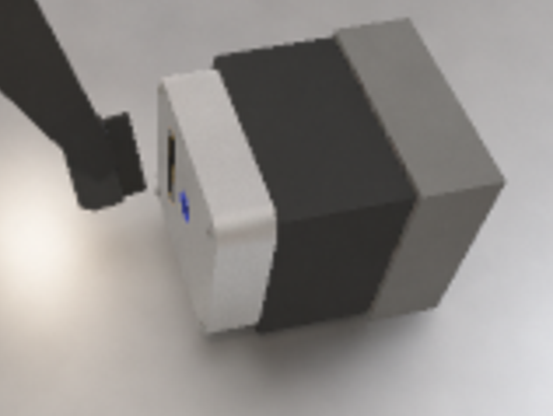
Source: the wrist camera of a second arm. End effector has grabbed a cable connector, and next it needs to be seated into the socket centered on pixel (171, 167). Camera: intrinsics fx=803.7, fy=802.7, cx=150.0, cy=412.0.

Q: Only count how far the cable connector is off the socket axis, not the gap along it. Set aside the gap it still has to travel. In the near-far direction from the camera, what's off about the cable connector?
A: It's too far from the camera.

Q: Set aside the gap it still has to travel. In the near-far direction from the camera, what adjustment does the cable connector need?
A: Move it nearer the camera.

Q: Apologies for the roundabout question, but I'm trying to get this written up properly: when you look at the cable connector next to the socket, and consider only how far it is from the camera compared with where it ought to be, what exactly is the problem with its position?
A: It's too far from the camera

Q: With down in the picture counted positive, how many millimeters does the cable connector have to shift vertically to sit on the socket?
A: 8.2 mm

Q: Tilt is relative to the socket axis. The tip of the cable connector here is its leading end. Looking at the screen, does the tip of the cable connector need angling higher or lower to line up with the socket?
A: Lower

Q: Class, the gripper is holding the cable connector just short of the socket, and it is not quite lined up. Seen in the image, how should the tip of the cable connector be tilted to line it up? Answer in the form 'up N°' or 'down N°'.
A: down 6°

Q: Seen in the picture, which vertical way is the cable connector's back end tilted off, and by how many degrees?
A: Down, 6°
